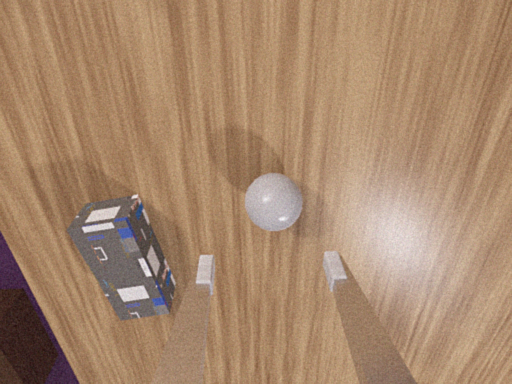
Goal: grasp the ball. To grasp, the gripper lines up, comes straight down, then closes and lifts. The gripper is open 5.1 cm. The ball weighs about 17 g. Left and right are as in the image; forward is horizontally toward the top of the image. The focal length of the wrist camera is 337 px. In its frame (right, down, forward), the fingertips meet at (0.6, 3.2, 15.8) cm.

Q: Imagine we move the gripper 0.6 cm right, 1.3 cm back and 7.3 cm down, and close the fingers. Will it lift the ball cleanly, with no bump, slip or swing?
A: Yes
